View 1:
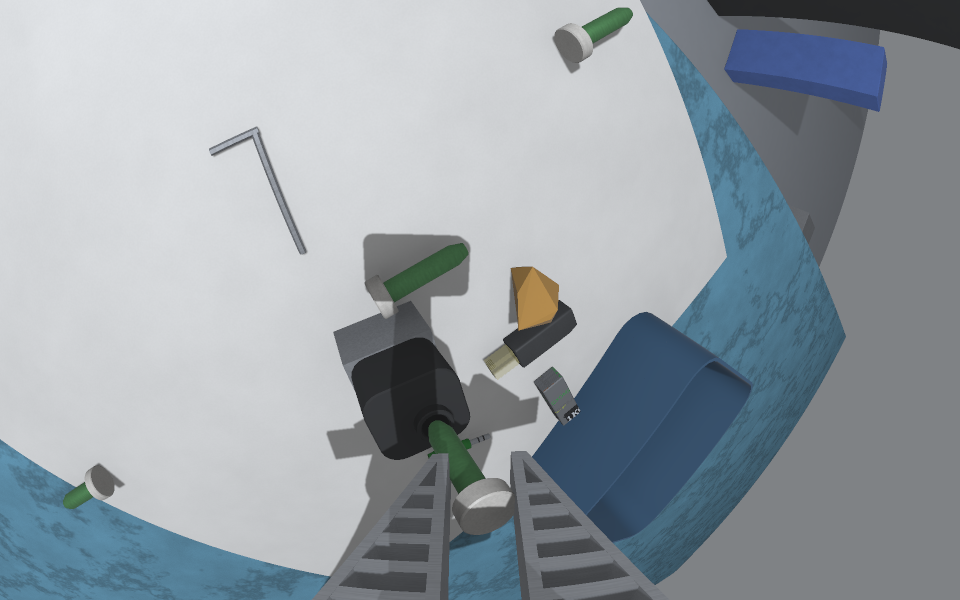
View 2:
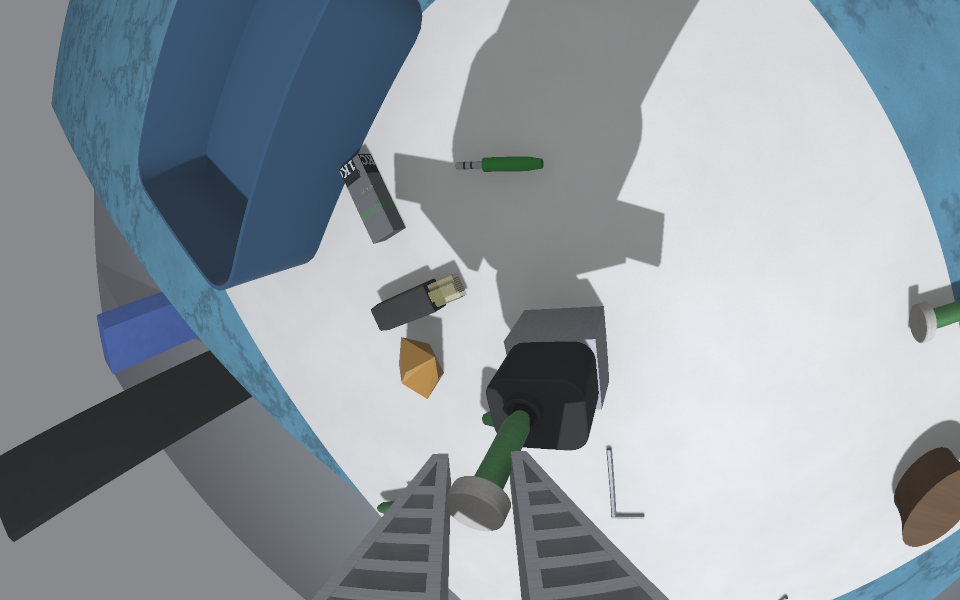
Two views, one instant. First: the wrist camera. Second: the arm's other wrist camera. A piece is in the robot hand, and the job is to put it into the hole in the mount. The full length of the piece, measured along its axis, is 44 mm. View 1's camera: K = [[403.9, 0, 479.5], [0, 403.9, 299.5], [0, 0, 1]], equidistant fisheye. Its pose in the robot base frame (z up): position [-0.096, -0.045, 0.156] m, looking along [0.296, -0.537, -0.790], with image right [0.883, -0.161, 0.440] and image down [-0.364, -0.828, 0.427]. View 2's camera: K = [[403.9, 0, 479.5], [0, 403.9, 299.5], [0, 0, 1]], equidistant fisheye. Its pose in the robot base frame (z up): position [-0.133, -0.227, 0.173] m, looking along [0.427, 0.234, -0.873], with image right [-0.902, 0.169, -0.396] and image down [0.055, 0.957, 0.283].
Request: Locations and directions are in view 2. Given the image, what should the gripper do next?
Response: It's lined up and straight, so slide it straight in.
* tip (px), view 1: [436, 426]
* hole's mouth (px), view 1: [436, 427]
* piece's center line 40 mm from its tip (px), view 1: [484, 505]
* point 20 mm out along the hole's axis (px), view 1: [457, 462]
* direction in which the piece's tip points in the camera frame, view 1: [-0.42, -0.32, 0.85]
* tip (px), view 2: [521, 416]
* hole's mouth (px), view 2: [521, 415]
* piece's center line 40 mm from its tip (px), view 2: [478, 502]
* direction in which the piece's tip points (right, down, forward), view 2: [0.37, -0.40, 0.84]
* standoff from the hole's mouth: 0.2 mm
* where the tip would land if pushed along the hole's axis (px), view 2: [521, 416]
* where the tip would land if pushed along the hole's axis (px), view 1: [436, 426]
